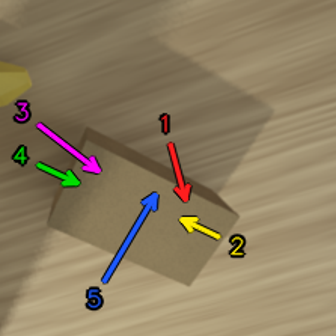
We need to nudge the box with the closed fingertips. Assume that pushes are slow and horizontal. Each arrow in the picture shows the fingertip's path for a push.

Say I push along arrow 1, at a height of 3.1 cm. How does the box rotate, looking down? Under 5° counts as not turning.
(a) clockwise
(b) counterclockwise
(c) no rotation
a
